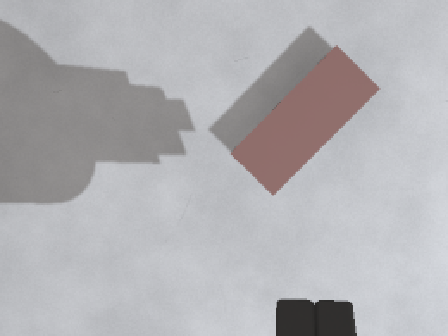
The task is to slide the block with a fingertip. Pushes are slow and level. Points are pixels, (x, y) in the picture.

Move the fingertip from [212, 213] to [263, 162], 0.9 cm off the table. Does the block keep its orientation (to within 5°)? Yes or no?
Yes
